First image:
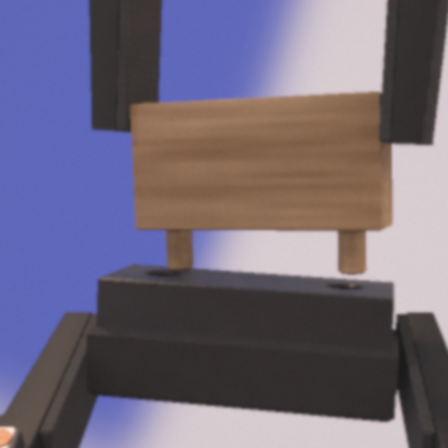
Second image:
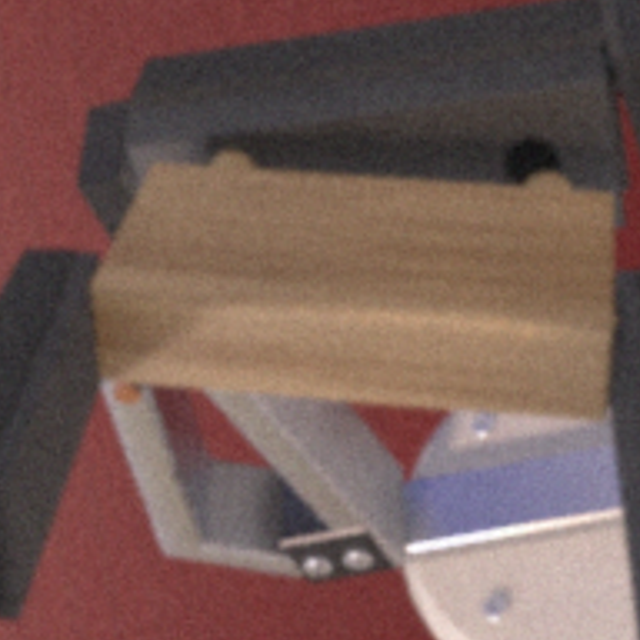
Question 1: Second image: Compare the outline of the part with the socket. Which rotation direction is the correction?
Counterclockwise
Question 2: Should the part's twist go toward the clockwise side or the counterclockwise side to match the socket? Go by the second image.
counterclockwise
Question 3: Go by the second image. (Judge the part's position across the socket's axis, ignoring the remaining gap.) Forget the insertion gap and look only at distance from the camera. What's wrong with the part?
Too close to the camera.
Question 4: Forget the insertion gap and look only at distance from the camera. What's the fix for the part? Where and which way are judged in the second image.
Move it away from the camera.
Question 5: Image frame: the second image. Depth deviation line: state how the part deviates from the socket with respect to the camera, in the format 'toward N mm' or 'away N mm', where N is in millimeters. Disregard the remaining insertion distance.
toward 2.2 mm
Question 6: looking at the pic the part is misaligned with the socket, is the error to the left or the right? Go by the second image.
to the right
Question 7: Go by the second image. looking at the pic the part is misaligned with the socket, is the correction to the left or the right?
to the left
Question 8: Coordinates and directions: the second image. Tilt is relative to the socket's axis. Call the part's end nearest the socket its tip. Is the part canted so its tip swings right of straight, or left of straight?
Right
